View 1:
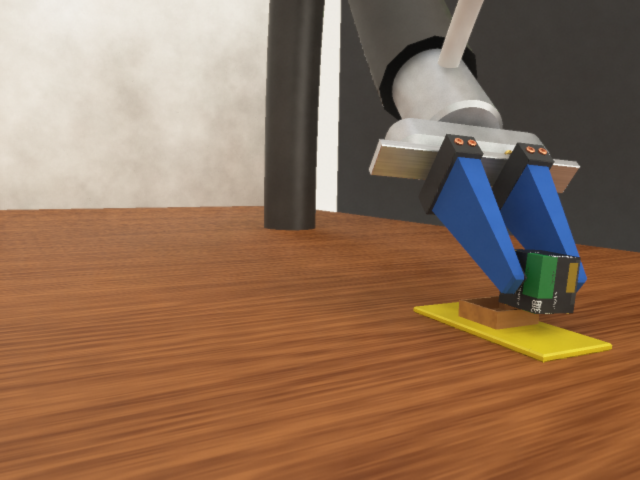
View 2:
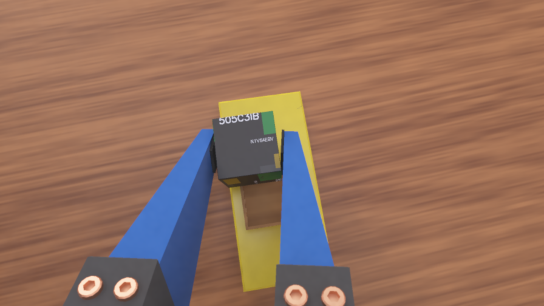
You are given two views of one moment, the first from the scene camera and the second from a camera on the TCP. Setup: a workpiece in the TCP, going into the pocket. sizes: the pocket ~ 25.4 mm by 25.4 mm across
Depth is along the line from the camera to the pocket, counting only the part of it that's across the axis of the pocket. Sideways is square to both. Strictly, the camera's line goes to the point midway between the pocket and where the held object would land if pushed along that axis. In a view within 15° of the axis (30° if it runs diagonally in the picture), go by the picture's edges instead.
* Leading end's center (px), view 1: (535, 307)
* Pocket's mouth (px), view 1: (498, 303)
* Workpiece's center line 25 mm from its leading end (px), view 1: (541, 257)
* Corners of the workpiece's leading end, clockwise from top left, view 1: (498, 302), (534, 301), (573, 313), (535, 314)
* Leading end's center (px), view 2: (252, 158)
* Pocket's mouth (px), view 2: (271, 194)
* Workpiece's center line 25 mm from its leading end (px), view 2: (246, 145)
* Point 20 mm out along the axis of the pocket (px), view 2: (274, 189)
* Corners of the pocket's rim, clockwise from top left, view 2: (240, 171), (294, 163), (303, 217), (248, 226)
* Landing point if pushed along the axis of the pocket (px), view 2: (252, 158)
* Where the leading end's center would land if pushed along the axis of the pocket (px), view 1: (534, 310)
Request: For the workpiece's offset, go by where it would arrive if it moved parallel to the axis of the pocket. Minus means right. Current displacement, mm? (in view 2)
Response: 9 mm
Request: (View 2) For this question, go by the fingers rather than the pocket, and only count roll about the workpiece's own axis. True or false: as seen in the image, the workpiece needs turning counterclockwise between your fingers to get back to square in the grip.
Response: False
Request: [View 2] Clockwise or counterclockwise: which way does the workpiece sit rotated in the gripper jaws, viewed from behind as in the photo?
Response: Counterclockwise
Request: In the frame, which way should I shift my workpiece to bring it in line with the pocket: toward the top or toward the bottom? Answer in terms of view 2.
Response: bottom
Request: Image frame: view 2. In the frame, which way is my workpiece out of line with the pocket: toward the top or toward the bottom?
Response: top
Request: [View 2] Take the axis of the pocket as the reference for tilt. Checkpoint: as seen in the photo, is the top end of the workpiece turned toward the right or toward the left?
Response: left
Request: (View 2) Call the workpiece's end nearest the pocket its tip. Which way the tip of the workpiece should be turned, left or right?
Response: It should be turned to the left.
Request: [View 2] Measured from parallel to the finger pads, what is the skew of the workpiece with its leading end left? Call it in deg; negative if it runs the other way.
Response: 0
